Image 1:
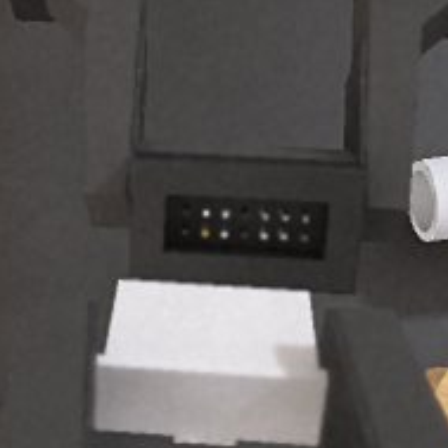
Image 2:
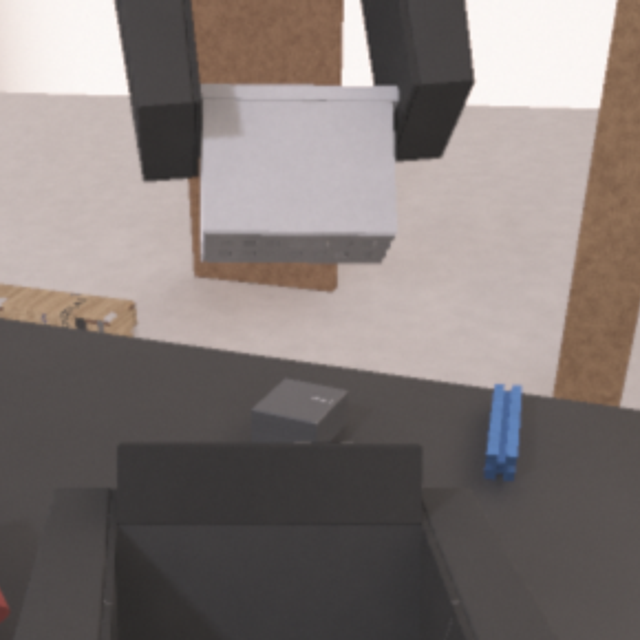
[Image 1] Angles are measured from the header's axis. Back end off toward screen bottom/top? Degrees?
Toward screen bottom, 15°
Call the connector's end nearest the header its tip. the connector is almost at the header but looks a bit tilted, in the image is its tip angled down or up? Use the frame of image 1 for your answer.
its tip is angled up.
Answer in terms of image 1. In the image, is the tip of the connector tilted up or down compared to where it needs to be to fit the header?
up
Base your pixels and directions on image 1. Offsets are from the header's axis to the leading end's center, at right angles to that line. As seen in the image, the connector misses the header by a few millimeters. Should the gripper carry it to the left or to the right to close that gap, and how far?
To the right, 5.2 mm
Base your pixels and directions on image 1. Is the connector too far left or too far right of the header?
left
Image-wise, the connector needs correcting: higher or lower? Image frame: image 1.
Higher
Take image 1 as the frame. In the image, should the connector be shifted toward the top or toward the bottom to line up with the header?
Toward the top
